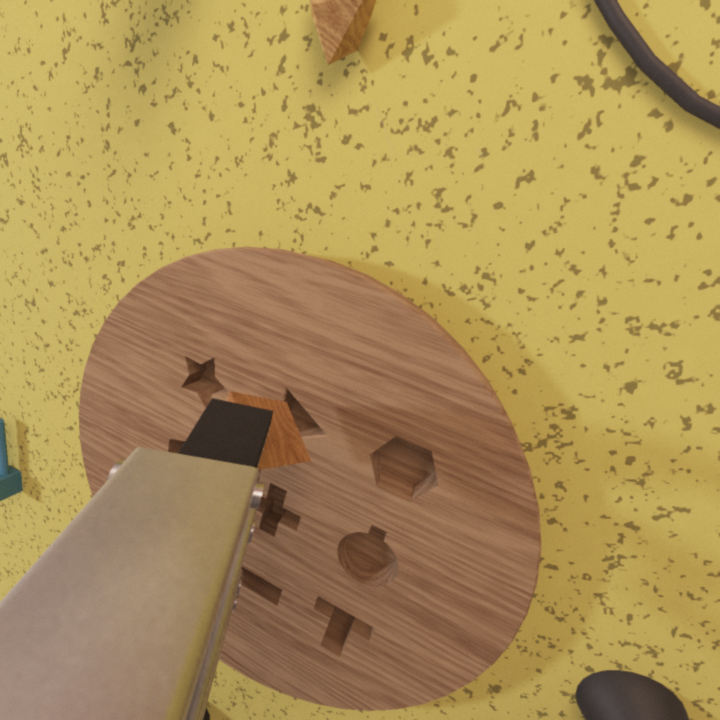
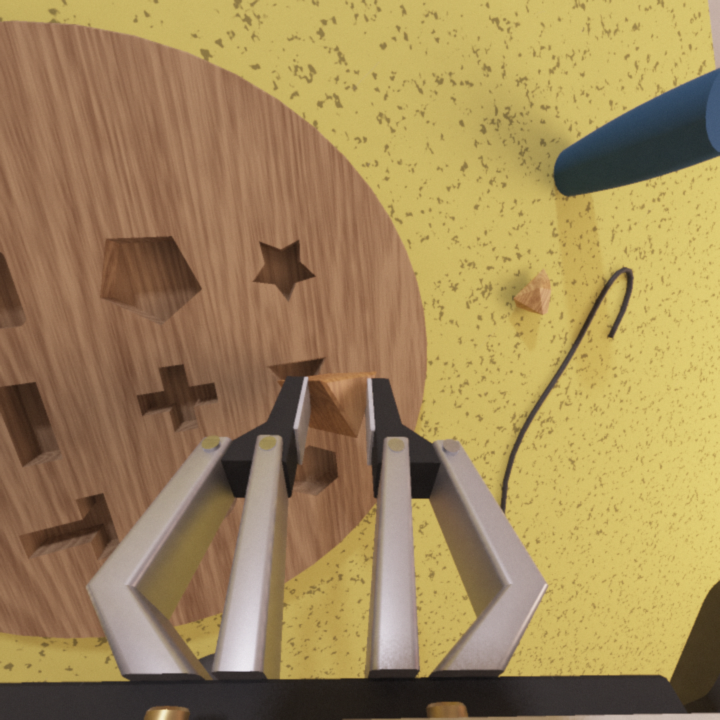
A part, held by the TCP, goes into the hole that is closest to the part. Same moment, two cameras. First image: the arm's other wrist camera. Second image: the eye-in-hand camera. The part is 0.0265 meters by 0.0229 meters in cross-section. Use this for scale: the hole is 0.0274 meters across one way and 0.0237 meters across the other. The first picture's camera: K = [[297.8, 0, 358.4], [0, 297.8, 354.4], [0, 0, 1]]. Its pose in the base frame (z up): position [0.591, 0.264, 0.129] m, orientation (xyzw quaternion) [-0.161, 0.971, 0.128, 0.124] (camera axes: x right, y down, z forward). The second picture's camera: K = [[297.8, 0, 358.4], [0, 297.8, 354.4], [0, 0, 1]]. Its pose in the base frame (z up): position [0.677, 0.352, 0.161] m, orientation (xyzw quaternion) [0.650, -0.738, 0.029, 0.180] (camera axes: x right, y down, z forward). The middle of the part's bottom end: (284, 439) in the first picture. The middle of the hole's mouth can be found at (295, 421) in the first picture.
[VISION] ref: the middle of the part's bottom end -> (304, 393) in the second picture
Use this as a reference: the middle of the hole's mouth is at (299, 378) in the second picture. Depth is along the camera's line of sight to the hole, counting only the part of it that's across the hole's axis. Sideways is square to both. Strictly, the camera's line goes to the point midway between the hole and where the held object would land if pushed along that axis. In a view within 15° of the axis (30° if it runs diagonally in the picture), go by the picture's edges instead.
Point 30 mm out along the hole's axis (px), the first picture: (256, 455)
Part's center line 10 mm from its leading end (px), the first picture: (270, 440)
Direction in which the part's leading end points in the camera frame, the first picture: [0.31, 0.25, 0.92]
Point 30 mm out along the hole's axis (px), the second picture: (308, 397)
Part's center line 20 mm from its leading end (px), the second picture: (329, 395)
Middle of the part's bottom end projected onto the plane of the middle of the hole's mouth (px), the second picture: (300, 384)
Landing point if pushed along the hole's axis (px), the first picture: (301, 424)
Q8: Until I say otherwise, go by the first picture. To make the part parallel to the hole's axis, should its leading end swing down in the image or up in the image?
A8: Up
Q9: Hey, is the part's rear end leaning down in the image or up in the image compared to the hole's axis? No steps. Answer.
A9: Up
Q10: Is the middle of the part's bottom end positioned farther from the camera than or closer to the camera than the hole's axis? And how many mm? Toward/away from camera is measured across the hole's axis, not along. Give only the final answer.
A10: 2 mm closer
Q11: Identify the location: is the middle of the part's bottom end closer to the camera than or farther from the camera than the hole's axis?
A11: Closer
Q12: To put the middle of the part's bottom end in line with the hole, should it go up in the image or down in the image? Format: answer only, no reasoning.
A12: Up
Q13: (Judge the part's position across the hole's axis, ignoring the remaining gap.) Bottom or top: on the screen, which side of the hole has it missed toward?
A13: bottom
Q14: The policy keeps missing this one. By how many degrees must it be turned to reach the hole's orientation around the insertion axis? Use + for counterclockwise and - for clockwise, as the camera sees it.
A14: 6°
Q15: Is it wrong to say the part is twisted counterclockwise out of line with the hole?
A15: Yes
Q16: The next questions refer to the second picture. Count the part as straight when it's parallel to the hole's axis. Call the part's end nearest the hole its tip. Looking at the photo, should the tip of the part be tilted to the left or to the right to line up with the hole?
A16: To the right.
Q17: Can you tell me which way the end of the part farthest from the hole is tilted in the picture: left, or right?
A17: Right
